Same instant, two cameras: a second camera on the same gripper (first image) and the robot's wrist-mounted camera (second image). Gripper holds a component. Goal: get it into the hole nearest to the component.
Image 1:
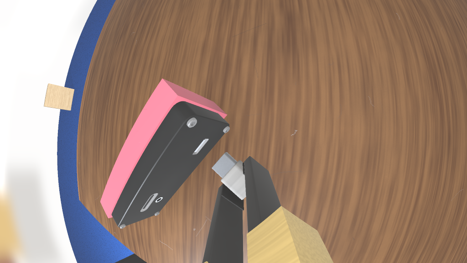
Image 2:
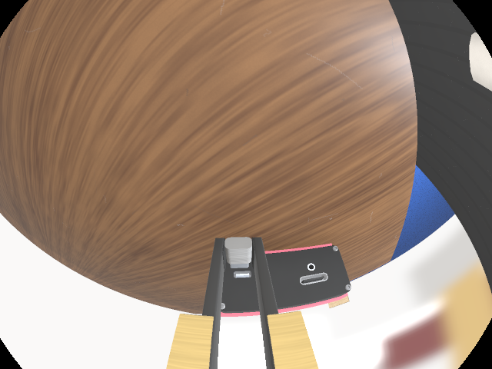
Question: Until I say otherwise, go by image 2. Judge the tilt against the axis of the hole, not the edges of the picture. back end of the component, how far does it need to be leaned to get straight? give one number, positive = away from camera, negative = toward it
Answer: -10°
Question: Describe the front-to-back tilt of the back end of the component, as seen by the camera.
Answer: Leaning away from the camera
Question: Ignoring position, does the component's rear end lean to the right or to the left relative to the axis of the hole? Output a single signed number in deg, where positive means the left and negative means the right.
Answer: 1
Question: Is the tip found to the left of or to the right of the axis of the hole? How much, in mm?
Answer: 3 mm left
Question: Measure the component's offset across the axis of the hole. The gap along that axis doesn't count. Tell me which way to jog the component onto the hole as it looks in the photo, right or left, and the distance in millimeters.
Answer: Right, 3 millimeters
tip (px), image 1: (219, 159)
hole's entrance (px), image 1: (200, 146)
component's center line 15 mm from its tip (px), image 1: (232, 172)
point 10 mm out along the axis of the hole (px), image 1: (208, 155)
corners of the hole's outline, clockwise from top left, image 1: (204, 138), (209, 138), (196, 154), (191, 154)
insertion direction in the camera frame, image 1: [-0.67, -0.66, 0.32]
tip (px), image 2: (239, 265)
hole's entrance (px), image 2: (242, 274)
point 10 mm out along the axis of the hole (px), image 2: (242, 271)
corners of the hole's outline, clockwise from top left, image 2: (233, 271), (250, 270), (251, 277), (234, 277)
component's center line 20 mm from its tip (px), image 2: (238, 253)
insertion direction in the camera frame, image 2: [0.00, 0.73, 0.68]
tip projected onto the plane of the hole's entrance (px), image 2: (239, 271)
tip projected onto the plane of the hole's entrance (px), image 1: (204, 144)
